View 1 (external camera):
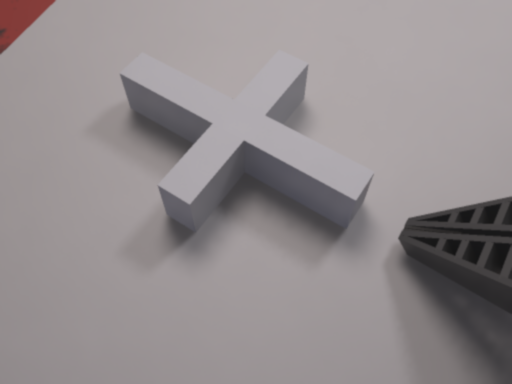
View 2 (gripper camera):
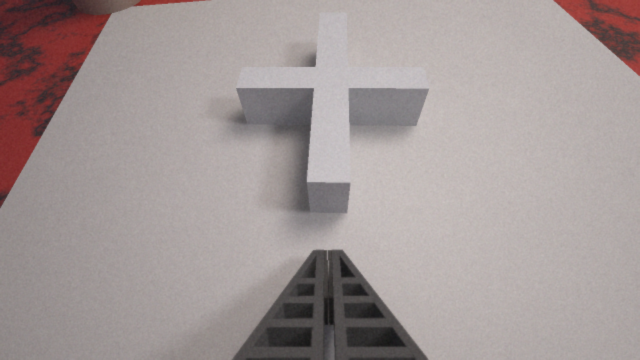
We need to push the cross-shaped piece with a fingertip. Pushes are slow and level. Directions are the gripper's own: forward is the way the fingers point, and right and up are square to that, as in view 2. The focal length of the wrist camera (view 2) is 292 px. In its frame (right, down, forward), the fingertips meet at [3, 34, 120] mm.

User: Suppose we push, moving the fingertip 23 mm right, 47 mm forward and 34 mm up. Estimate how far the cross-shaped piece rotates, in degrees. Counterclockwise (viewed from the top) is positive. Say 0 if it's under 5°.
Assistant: 13

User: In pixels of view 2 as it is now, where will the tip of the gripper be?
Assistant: [369, 151]

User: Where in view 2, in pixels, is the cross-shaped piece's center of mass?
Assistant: [331, 97]

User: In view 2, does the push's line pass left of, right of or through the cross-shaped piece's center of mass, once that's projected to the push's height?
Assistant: Right of it
